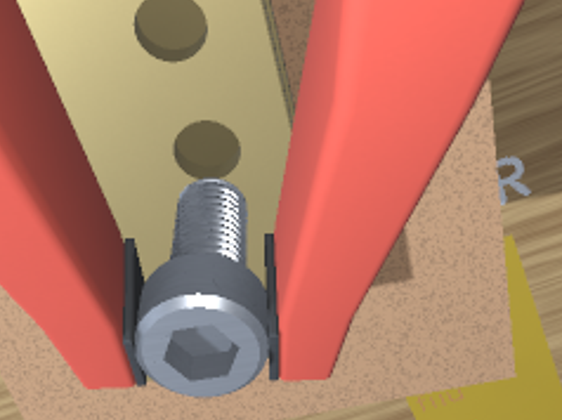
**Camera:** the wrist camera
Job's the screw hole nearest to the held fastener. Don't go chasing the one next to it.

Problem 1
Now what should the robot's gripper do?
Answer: Move the held fastener 1.4 mm to the left and 6.8 mm away from the viewer. Then push it straight in.
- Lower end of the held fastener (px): [212, 207]
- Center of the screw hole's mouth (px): [207, 151]
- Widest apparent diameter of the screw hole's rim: 68 px
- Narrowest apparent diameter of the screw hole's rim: 59 px
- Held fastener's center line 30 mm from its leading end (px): [203, 318]
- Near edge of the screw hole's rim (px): [208, 120]
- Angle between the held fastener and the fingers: 63°
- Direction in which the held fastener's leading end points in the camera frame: [-0.03, -0.64, 0.77]
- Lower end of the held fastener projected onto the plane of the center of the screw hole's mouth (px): [215, 119]
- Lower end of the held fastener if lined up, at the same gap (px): [203, 241]
